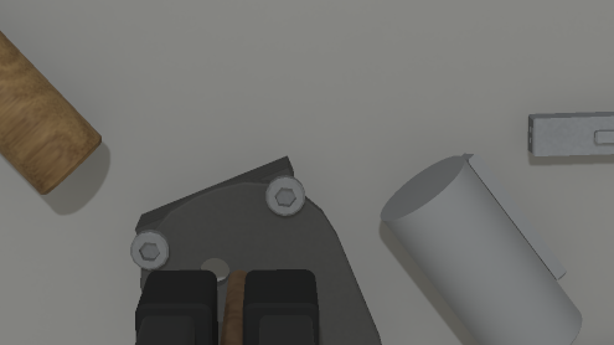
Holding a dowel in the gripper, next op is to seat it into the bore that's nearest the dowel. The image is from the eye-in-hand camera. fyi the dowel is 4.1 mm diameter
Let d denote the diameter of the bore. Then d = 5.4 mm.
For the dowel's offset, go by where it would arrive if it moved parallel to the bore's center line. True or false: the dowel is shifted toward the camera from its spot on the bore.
False

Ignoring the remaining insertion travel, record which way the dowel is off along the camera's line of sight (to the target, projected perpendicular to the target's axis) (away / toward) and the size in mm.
Away, 0.7 mm

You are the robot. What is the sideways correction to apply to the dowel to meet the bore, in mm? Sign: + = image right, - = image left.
-4.6 mm
